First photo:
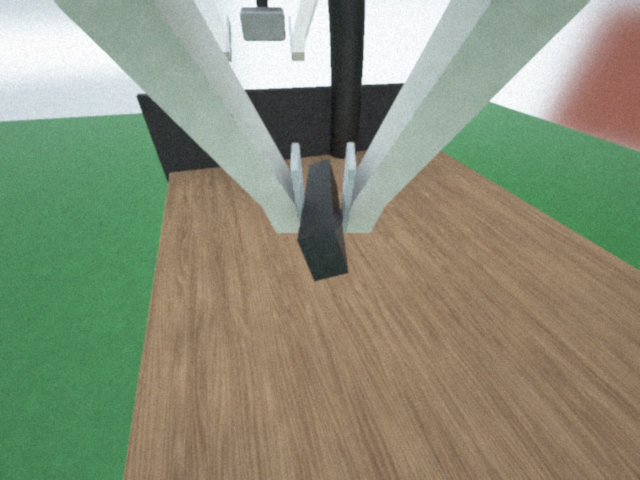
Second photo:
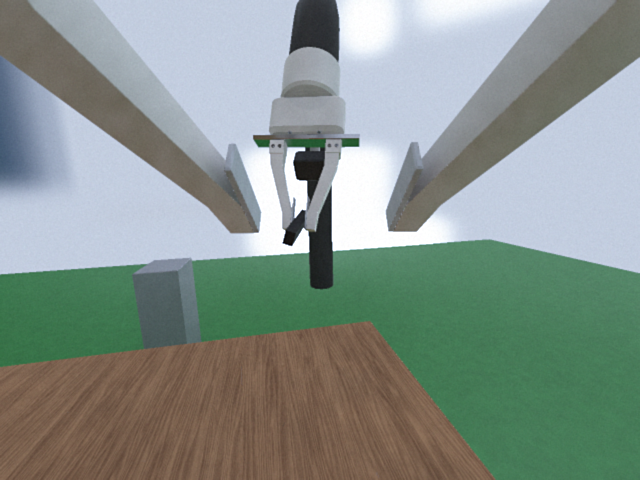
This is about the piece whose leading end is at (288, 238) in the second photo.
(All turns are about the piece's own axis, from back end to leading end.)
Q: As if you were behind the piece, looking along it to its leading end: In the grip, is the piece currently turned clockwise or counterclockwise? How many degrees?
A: Counterclockwise, 17.2 degrees
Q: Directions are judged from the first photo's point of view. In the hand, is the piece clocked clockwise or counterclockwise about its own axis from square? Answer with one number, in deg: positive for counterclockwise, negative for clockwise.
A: 17.2
